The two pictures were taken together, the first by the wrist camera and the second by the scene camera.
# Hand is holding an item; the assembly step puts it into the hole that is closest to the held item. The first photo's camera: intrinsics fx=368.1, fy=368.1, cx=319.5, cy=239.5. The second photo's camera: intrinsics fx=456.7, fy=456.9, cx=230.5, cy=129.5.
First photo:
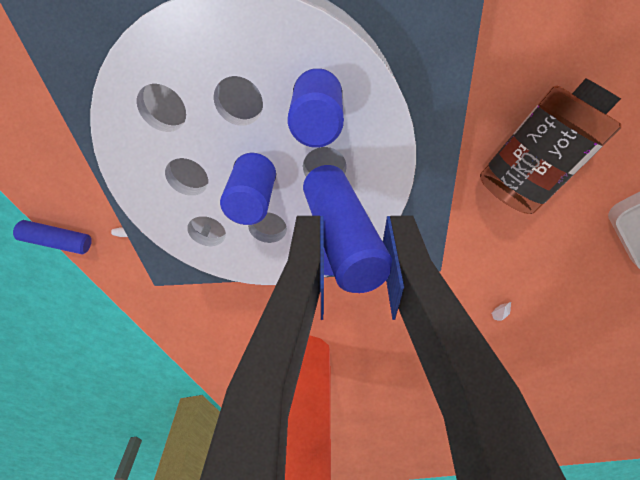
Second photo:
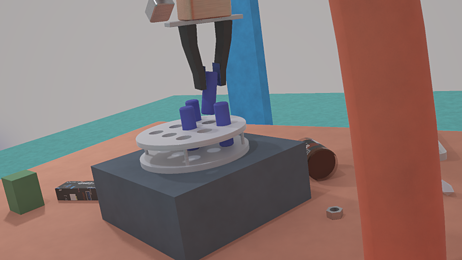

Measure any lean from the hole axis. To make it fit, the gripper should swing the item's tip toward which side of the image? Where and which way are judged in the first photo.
Right
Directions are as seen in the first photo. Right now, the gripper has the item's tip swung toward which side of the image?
Left
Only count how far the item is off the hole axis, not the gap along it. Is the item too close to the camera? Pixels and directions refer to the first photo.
No.
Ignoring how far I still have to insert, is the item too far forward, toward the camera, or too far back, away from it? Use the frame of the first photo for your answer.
It's too far back.
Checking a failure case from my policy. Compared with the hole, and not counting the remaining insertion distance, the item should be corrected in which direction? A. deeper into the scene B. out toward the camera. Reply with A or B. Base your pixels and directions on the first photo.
B
